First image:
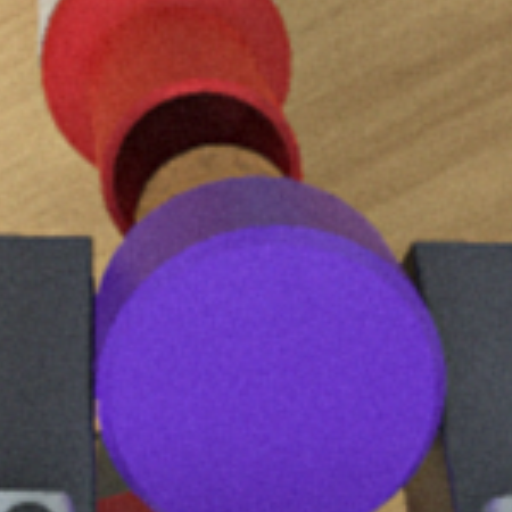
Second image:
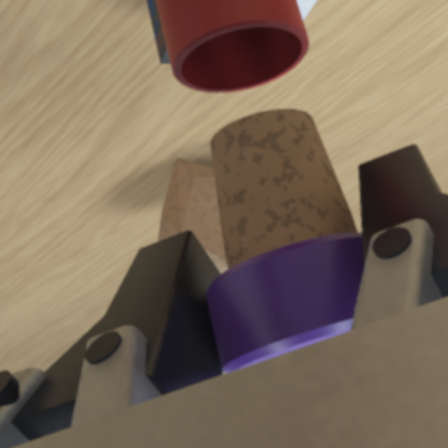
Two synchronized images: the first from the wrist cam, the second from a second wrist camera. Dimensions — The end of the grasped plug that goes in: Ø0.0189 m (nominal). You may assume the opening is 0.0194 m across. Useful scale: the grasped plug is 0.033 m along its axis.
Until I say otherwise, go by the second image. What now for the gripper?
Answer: It's lined up and straight, so push it straight in.
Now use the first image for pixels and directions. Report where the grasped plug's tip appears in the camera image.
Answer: (217, 223)
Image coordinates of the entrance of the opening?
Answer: (202, 177)
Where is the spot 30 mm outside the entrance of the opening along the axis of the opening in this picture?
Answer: (242, 303)
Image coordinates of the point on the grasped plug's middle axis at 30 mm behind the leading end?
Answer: (267, 377)
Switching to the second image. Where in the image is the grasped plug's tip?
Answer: (262, 133)
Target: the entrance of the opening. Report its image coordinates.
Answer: (242, 60)
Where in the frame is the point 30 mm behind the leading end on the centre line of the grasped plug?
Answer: (314, 327)
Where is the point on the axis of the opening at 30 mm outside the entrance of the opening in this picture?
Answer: (290, 239)
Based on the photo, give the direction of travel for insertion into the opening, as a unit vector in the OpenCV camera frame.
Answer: [-0.29, -0.89, 0.35]
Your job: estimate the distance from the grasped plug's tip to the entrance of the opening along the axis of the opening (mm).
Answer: 13 mm
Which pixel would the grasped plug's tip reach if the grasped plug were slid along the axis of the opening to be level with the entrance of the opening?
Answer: (243, 60)
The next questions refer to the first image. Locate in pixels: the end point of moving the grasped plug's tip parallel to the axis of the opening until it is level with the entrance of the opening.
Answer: (202, 176)
